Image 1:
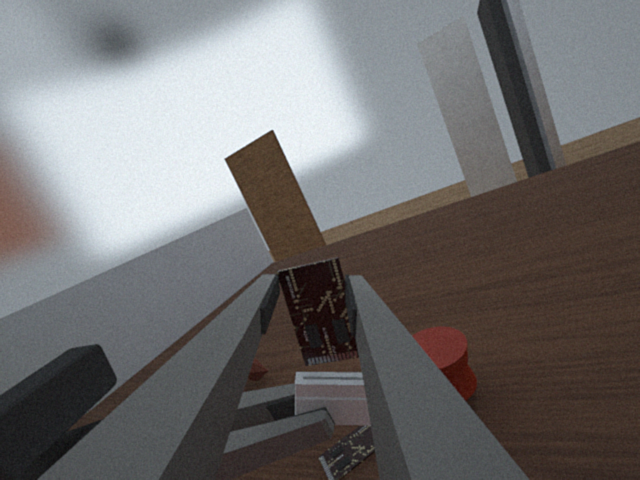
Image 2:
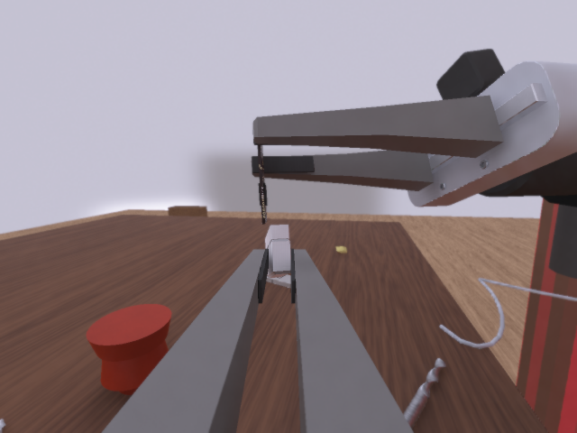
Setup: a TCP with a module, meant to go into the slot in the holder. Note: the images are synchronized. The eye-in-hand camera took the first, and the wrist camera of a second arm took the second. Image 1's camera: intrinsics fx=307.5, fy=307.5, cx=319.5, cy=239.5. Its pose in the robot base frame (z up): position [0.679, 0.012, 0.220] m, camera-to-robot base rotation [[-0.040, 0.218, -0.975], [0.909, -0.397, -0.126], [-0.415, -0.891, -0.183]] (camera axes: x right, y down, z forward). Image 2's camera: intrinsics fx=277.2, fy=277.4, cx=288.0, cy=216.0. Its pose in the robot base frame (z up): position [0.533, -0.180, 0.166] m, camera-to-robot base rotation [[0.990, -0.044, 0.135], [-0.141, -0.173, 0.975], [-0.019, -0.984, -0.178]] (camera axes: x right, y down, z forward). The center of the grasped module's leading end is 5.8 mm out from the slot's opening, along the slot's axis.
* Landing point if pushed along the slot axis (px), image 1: (334, 370)
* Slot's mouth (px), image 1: (334, 378)
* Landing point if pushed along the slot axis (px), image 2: (265, 233)

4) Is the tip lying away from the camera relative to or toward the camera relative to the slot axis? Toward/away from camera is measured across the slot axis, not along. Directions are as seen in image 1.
Away

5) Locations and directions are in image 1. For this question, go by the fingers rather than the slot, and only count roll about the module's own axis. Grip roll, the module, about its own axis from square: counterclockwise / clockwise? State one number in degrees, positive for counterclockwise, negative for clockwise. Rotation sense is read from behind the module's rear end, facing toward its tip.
-7
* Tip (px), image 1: (334, 360)

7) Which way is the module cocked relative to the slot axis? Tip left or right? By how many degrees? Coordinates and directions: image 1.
Right, 16°

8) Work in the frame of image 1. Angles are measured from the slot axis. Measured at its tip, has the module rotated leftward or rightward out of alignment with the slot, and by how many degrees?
Rightward, 16°
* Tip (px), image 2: (264, 223)
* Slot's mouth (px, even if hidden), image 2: (275, 232)
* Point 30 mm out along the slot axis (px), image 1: (335, 322)

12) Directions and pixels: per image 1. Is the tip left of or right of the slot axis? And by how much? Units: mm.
0 mm

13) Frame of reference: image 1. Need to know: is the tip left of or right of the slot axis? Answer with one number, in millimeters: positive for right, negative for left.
0

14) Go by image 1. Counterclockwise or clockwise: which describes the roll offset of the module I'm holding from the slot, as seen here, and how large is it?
Clockwise, 7°.
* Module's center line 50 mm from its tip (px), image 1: (308, 268)

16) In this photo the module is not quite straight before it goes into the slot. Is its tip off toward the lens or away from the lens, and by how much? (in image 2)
Away from the lens, 16°
